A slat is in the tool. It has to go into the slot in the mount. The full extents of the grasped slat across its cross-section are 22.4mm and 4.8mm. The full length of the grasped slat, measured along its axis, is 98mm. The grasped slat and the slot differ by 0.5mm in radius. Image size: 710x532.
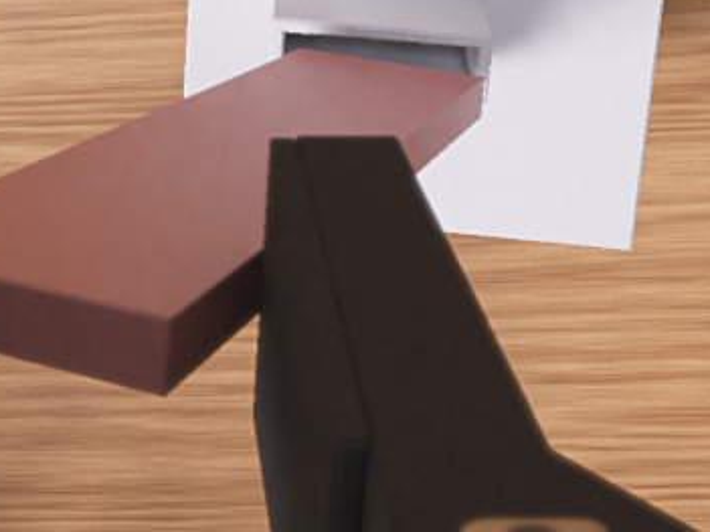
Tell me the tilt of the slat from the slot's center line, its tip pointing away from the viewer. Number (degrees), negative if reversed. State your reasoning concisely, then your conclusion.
Tip at (389, 81)
50 mm back along its center line: (252, 163)
If it were straight, that would be at (410, 299)
The difference has a component of 125.4 px toward the viewer
At about 10.36 px/mm, that's 125.4 / 10.36 = 12.1 mm
Its tail end leans asin(12.1 / 50) = 14° that way, so its tip points away from the viewer
=> 14

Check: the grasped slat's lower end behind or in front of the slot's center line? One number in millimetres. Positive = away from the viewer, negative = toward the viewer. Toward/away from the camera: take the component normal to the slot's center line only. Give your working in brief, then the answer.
Tip at (389, 81), slot at (379, 62)
Gap along the axis ≈ 3.8 mm
Pushed straight in, it lands at (388, 69)
Its miss has a component of 8.0 px away from the viewer
Scale that way ≈ 7.75 px/mm
Offset = 8.0 / 7.75 = 1.0 mm
=> 1.0

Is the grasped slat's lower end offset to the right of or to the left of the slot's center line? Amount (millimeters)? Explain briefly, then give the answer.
Tip at (389, 81), slot at (379, 62)
Gap along the axis ≈ 3.8 mm
Pushed straight in, it lands at (388, 69)
Its miss has a component of 8.3 px to the right
Scale that way ≈ 8.32 px/mm
Offset = 8.3 / 8.32 = 1.0 mm
=> right, 1.0 mm

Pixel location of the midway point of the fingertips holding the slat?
(67, 278)
